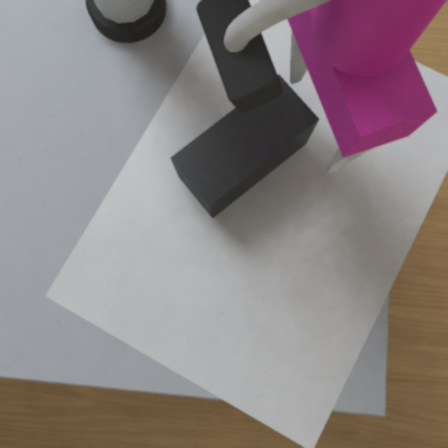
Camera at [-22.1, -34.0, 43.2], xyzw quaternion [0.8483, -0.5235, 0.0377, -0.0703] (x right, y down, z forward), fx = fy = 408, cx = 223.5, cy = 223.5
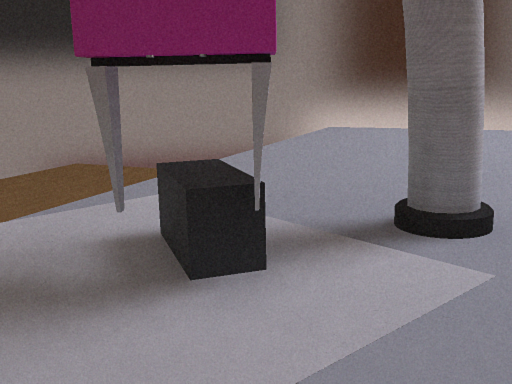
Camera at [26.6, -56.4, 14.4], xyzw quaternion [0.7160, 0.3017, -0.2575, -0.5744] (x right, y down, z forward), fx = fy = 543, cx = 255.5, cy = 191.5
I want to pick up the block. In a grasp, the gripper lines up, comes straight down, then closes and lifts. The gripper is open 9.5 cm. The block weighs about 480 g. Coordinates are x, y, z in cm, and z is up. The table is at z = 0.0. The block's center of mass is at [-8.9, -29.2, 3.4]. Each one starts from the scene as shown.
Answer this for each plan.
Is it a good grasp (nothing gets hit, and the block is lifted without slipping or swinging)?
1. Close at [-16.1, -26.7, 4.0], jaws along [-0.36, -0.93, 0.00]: No.
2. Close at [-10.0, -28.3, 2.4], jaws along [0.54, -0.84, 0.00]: No.
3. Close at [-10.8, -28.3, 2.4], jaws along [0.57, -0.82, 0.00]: No.
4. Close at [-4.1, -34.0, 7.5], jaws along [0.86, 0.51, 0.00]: No.
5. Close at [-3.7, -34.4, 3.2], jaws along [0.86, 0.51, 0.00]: No.
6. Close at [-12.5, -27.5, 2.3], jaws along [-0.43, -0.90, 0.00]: Yes.
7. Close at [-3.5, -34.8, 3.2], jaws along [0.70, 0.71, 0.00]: No.
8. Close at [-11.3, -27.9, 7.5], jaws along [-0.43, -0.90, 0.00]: No.
